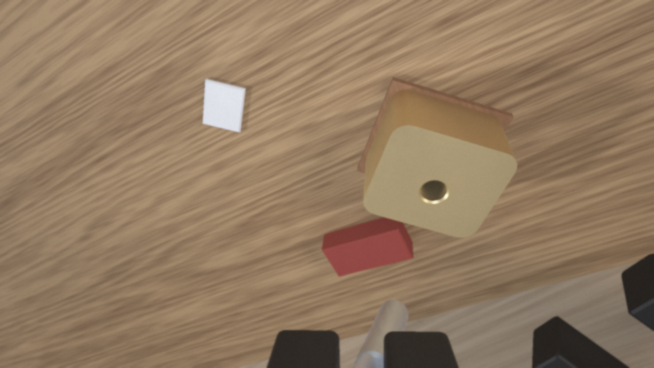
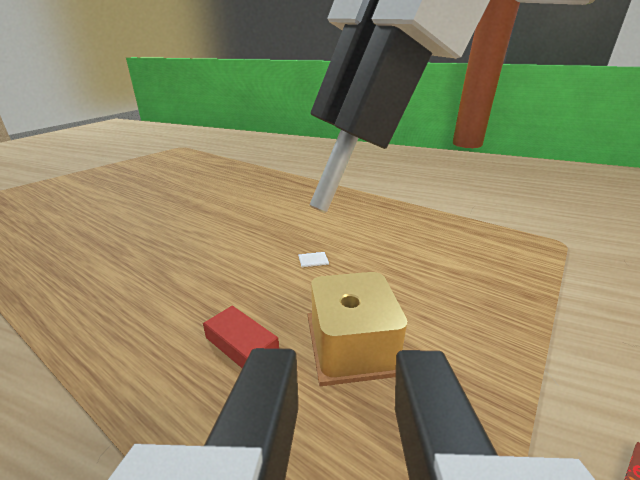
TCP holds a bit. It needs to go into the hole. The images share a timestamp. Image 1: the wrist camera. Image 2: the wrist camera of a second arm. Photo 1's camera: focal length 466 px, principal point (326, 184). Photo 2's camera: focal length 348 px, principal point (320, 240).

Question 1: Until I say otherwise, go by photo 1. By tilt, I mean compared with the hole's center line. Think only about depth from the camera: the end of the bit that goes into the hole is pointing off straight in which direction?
Away from the camera
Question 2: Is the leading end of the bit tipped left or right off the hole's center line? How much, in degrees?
6° right
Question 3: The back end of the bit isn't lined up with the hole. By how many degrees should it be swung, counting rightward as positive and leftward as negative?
+6°
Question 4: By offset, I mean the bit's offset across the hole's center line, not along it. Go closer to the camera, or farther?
Closer.
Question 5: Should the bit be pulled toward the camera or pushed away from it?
pulled
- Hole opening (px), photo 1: (433, 192)
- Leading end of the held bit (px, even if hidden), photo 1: (394, 312)
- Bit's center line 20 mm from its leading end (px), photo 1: (383, 340)
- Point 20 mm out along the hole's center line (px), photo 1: (438, 229)
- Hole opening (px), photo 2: (350, 300)
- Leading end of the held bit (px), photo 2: (317, 210)
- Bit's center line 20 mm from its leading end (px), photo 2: (335, 168)
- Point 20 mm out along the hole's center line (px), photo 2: (352, 267)
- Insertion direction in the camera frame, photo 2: [0.00, 0.87, 0.49]
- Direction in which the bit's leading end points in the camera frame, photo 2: [-0.39, 0.92, 0.09]
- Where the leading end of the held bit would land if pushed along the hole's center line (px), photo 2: (317, 290)
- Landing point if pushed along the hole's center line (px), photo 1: (392, 214)
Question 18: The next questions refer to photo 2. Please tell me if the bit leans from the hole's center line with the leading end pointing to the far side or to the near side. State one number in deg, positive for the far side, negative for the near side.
-25
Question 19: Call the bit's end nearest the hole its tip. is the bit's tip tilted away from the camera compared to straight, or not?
no
